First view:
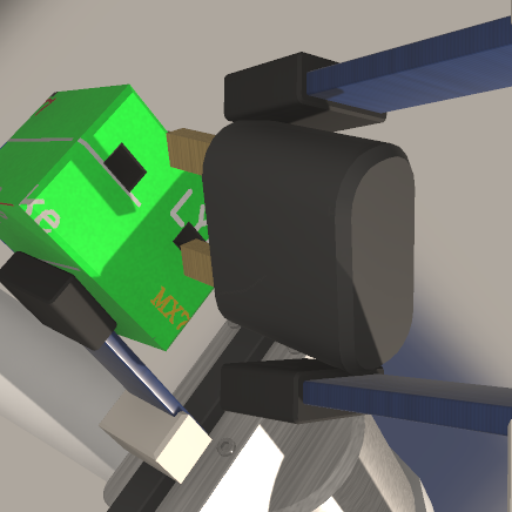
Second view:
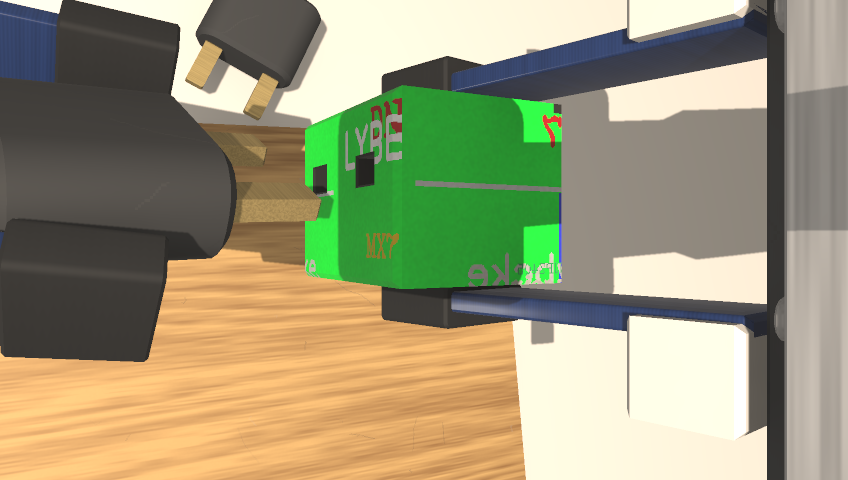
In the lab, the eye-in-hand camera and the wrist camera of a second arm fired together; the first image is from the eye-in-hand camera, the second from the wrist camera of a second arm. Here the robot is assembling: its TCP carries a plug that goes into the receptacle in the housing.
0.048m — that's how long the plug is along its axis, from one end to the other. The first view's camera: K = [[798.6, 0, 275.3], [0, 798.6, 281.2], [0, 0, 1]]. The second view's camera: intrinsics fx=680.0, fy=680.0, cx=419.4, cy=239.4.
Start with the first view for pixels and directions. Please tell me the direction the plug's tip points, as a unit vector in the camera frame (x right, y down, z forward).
[-0.72, -0.27, 0.64]
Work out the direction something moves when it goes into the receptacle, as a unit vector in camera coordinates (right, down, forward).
[-0.65, -0.13, 0.75]
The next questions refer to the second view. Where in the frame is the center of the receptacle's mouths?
[340, 175]
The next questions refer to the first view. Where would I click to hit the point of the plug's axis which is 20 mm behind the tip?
[256, 226]
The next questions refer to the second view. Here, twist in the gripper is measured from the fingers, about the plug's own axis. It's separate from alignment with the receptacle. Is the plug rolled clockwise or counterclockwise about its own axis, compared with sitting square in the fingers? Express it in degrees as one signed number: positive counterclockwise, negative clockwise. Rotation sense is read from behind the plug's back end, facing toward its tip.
23
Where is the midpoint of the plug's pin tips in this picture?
[284, 174]
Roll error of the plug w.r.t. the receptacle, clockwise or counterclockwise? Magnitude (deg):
29 deg clockwise
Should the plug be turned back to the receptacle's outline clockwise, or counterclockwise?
counterclockwise
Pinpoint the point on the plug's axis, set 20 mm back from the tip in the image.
[173, 171]
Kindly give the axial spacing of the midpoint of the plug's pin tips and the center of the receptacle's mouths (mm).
10.0
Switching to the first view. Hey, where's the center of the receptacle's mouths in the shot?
[160, 207]
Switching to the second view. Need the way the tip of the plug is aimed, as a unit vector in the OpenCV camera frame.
[0.78, -0.03, 0.63]
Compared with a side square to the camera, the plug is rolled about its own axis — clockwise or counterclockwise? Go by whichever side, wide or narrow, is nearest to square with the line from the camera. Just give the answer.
Clockwise
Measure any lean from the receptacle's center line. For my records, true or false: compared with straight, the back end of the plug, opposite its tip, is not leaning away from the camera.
True
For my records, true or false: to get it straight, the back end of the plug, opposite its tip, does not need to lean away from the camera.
False
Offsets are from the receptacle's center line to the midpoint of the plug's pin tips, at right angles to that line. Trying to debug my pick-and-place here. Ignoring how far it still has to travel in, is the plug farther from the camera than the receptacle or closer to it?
Farther
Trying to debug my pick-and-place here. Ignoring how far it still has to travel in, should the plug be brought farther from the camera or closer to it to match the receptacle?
Closer
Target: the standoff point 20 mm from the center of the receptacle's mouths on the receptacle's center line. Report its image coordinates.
[231, 170]
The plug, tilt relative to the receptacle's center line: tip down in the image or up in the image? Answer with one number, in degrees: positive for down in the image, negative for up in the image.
-1
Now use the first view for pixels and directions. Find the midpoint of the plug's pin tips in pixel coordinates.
[181, 203]
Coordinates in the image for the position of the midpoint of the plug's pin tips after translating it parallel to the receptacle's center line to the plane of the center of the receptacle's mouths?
[153, 200]
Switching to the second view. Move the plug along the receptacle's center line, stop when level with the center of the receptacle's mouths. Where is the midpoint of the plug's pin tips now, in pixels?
[336, 177]
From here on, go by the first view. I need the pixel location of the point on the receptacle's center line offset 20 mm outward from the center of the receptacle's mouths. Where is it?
[220, 213]
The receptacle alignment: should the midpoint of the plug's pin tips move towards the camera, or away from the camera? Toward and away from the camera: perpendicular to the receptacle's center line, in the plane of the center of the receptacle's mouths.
Away
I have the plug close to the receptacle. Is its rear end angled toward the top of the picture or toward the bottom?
Bottom
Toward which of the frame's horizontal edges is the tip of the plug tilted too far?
Toward the top edge
